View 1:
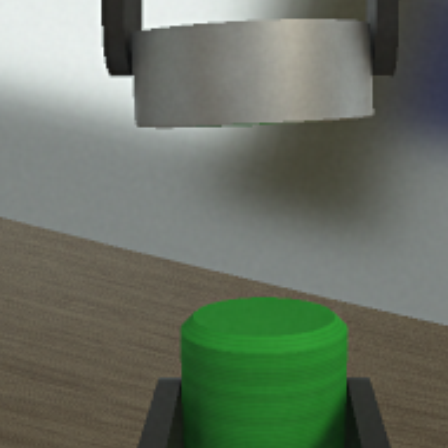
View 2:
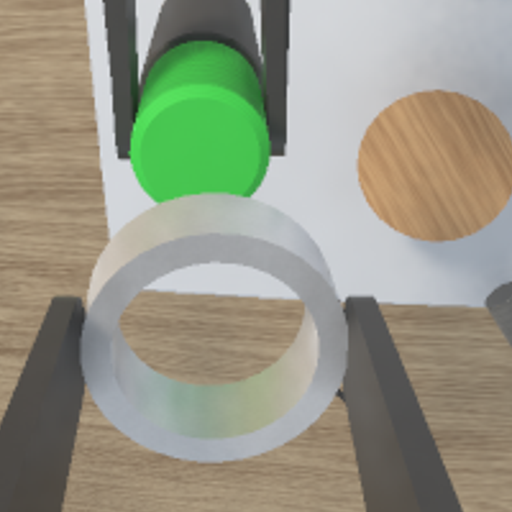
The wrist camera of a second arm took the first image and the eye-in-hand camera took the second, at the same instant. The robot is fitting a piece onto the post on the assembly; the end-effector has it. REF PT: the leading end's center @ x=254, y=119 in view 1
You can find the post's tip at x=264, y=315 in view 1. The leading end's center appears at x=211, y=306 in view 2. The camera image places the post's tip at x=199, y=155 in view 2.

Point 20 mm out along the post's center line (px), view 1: x=264, y=185
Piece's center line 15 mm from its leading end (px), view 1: x=250, y=29
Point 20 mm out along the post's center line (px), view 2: x=198, y=196
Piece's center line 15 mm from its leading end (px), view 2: x=215, y=355
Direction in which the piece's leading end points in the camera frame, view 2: [-0.04, -0.30, 0.95]
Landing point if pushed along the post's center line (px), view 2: x=211, y=233
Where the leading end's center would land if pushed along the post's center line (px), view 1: x=254, y=290
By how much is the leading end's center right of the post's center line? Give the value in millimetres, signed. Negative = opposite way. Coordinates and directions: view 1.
-1.5
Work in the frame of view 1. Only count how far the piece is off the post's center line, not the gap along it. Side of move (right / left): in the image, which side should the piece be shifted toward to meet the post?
Right
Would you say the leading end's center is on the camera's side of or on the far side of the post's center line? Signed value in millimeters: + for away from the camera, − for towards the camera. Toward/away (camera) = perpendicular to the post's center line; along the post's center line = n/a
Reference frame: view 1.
15.5
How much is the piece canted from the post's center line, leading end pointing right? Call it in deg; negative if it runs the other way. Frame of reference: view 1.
3
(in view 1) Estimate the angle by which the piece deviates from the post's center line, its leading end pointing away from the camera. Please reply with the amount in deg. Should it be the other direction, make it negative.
-1
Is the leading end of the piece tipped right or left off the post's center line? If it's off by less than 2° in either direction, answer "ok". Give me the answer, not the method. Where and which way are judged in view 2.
Left
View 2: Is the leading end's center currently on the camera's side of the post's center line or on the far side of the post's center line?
Far side
